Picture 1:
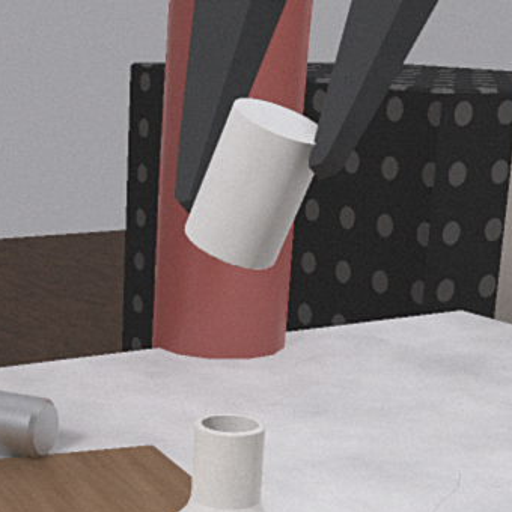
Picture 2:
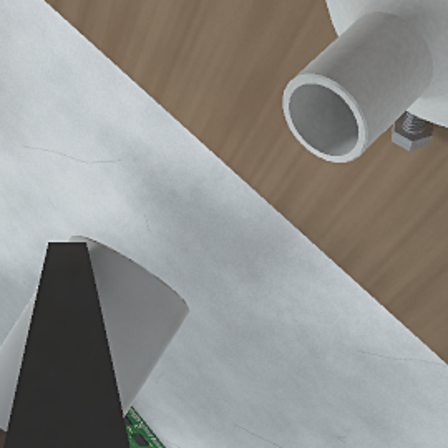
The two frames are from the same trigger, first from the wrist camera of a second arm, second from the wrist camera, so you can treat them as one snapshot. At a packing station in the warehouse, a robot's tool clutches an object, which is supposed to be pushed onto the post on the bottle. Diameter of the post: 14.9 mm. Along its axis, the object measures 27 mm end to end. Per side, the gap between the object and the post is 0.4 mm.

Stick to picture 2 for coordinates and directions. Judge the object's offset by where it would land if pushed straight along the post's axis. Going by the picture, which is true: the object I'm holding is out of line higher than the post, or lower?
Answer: higher
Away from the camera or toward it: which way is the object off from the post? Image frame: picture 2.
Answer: away
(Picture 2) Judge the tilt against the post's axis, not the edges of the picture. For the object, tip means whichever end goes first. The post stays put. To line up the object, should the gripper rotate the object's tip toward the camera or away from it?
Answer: Rotate the tip 17.0° away from the camera.
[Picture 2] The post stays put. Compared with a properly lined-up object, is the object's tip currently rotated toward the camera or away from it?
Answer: The tip is rotated 17.0° toward the camera.
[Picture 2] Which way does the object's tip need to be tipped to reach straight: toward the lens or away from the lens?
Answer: Away from the lens, by 17.0°.
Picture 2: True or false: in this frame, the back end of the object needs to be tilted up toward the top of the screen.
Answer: True
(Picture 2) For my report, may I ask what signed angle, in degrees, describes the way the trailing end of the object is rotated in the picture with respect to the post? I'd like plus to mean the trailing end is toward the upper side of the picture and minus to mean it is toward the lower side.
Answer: -14.4°
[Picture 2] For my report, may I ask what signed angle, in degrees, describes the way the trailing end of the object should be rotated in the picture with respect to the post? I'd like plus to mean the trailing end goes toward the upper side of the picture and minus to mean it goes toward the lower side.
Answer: +14.4°
